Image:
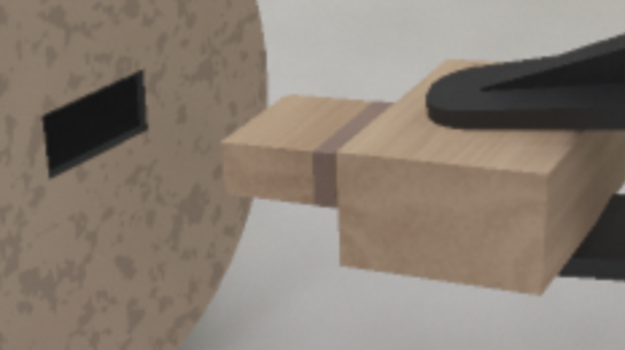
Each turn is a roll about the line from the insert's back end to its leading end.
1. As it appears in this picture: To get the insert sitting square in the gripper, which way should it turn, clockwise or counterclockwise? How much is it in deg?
Counterclockwise, 8°
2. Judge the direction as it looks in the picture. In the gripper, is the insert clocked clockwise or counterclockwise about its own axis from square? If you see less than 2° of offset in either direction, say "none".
Clockwise
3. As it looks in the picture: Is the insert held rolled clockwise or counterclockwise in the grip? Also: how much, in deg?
Clockwise, 8°
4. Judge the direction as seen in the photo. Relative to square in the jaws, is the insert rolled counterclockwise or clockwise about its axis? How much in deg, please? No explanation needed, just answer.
Clockwise, 8°
